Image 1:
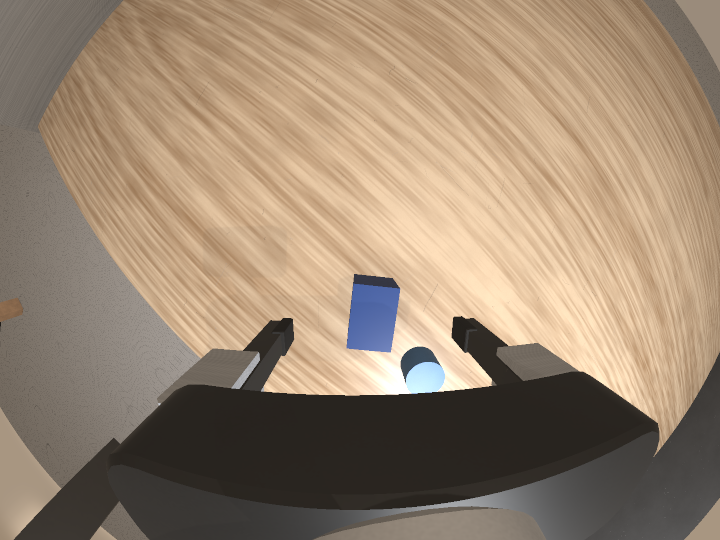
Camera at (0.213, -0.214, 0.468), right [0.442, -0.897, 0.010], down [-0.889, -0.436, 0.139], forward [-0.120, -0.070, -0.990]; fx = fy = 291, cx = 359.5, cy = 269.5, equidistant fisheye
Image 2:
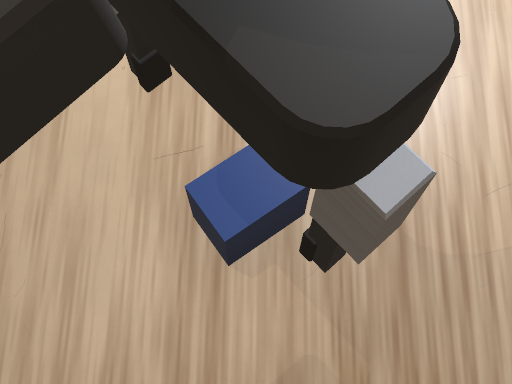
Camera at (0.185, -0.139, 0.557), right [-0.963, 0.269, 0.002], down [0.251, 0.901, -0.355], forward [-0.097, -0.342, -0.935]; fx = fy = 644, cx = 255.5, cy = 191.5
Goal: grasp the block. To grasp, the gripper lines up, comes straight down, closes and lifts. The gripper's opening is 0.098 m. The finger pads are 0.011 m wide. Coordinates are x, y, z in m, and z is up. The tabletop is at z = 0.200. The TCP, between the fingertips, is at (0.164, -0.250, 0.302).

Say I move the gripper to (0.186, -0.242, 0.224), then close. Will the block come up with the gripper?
No.

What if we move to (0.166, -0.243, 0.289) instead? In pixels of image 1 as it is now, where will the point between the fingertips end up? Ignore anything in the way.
(364, 316)

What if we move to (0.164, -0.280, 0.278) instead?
(410, 335)
